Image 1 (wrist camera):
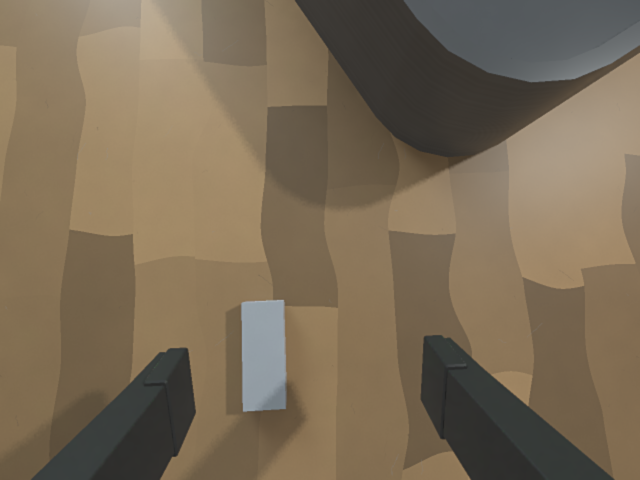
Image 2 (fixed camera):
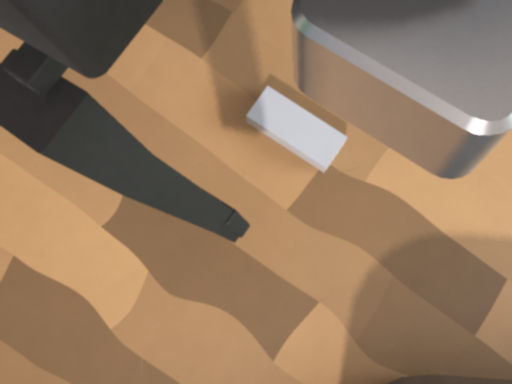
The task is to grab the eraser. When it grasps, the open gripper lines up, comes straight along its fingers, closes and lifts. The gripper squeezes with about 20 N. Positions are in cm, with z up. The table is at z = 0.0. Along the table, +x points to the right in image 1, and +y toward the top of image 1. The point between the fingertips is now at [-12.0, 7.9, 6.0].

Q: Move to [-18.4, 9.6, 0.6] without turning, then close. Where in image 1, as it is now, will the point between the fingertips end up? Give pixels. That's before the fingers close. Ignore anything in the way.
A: [185, 312]

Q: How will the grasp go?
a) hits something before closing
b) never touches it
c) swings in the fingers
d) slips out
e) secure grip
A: a
